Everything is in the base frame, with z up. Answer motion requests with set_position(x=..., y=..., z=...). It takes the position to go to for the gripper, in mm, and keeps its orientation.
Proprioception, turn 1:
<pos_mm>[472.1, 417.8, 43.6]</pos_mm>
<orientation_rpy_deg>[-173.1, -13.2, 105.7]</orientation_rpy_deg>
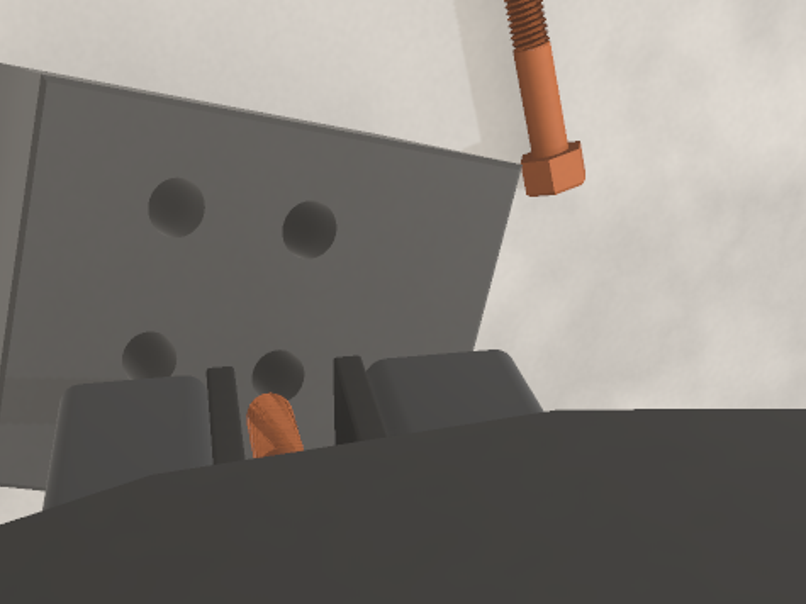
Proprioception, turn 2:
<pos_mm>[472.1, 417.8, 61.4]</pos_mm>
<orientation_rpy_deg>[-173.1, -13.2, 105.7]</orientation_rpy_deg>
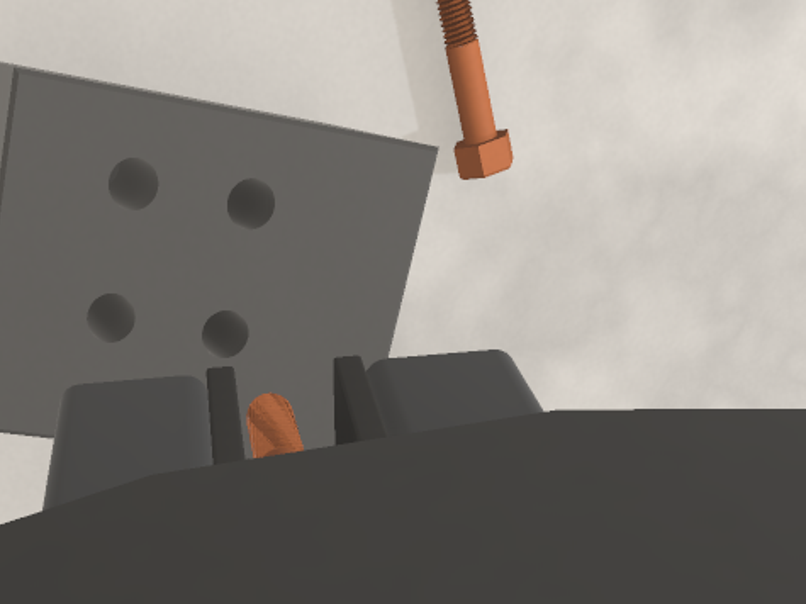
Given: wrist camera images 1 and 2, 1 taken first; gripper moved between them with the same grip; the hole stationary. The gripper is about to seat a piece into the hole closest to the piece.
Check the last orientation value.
[-173.1, -13.2, 105.7]
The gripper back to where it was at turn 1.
set_position(x=472.1, y=417.8, z=43.6)
